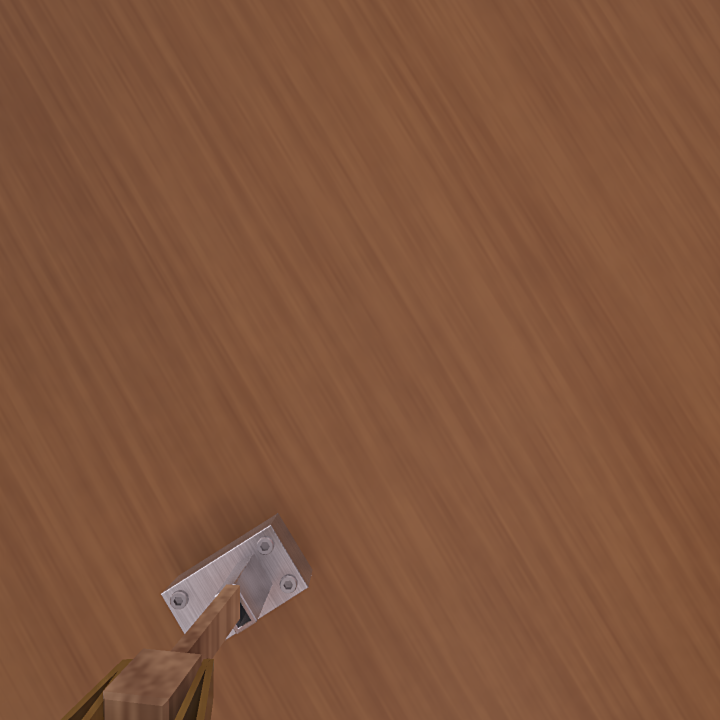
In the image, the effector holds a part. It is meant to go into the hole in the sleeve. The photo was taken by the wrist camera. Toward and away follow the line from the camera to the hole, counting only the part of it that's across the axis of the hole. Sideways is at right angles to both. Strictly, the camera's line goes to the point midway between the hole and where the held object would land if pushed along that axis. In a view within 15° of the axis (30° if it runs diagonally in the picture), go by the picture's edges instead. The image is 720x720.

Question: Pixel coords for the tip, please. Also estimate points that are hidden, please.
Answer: (233, 600)
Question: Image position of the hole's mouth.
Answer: (235, 609)
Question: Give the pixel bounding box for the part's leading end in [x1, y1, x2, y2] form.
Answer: [228, 585, 239, 616]
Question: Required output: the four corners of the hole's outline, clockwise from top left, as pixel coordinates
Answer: (220, 598), (232, 590), (250, 620), (238, 628)
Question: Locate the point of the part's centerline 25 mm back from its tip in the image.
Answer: (199, 646)
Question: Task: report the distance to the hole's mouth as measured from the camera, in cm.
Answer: 19.0 cm
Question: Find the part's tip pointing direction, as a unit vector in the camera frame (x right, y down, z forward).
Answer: [0.14, -0.03, 0.99]
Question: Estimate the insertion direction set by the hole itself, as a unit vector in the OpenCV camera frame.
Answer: [-0.01, 0.05, 1.00]
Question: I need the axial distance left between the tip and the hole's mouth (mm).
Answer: 0.9
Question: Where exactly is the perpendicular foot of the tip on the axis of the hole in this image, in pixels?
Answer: (234, 610)
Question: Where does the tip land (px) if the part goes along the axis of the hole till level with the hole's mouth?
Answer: (234, 599)
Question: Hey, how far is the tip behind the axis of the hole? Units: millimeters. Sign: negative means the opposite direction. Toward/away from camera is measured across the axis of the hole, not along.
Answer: -2.5
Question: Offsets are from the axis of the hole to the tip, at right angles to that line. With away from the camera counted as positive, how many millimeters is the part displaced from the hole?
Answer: -2.5 mm
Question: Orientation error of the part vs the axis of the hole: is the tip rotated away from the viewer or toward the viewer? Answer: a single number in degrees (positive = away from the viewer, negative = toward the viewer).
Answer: -8
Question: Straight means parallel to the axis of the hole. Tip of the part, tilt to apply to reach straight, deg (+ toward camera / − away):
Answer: -8°
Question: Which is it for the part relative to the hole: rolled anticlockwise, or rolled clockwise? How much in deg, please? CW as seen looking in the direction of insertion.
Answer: 33 degrees clockwise
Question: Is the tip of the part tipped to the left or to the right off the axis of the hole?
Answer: right
